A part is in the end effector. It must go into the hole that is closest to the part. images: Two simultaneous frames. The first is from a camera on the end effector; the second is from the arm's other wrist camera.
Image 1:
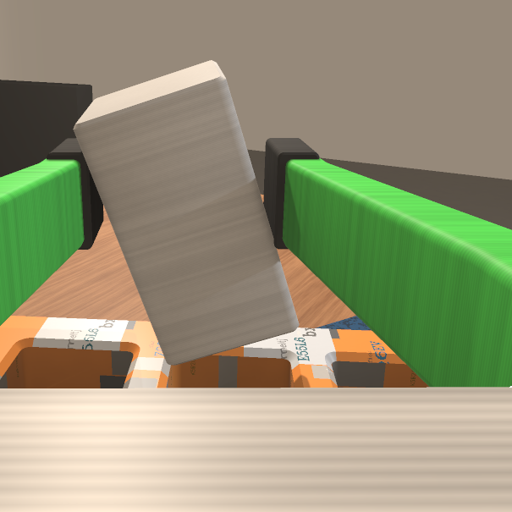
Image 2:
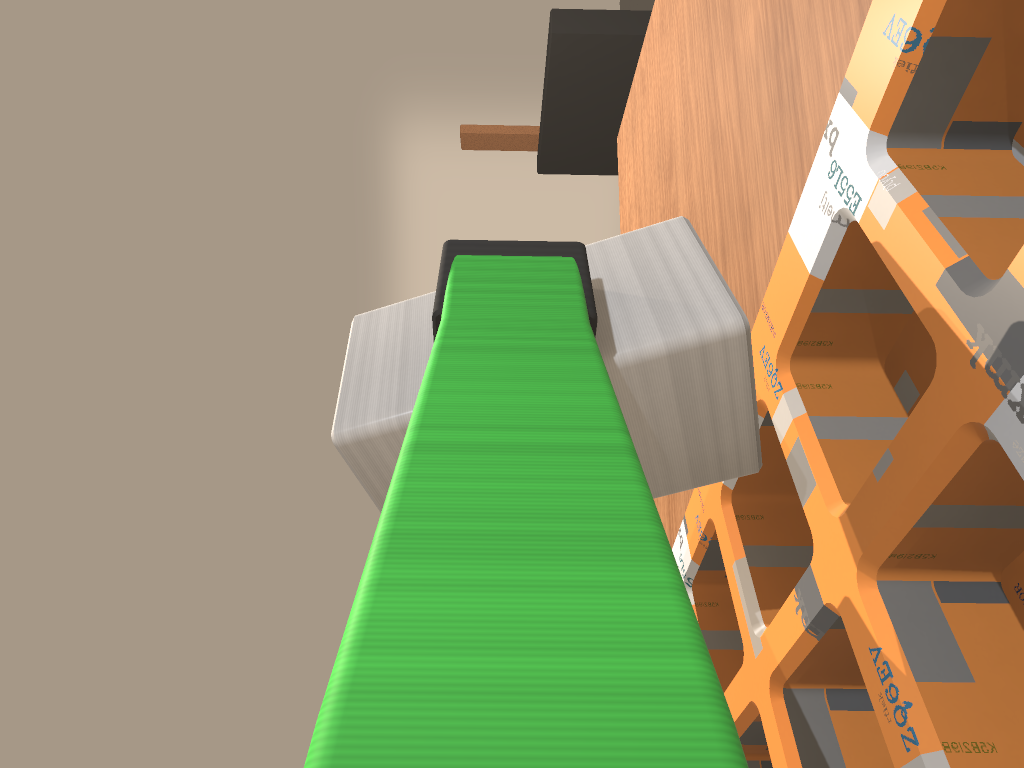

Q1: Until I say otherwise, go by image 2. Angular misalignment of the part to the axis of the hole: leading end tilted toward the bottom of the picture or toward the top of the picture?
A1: Up
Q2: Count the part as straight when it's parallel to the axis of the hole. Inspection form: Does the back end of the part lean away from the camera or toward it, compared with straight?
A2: The back end leans 8° away from the camera.
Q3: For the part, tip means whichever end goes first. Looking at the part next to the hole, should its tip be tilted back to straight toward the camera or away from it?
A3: Its tip should be tilted back away from the camera.
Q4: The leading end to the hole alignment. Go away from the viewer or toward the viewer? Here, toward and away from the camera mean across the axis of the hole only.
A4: Toward
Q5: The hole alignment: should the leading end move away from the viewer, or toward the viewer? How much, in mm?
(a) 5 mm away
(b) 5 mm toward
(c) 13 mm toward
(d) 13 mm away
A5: b
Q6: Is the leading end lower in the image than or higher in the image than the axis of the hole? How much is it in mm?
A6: 4 mm higher
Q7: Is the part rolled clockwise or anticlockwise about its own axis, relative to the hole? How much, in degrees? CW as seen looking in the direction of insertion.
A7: 5° anticlockwise
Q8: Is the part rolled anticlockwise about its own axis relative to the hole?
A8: Yes
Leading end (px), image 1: [227, 314]
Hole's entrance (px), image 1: [230, 383]
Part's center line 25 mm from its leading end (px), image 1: [199, 233]
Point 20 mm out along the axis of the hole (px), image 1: [232, 315]
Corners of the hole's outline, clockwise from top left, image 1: [173, 347], [290, 352], [303, 429], [157, 421]
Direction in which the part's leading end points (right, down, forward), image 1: [0.31, 0.89, 0.33]
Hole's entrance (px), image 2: [837, 363]
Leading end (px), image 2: [724, 340]
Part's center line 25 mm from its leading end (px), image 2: [583, 379]
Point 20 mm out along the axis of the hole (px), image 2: [717, 361]
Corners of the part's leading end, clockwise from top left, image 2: [686, 216], [749, 321], [762, 469], [706, 353]
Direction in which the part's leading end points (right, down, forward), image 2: [0.95, -0.27, -0.13]
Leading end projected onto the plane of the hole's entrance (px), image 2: [823, 342]
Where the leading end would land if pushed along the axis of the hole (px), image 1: [226, 370]
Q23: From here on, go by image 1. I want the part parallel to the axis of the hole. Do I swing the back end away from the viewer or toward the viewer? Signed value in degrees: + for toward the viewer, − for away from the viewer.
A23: -6
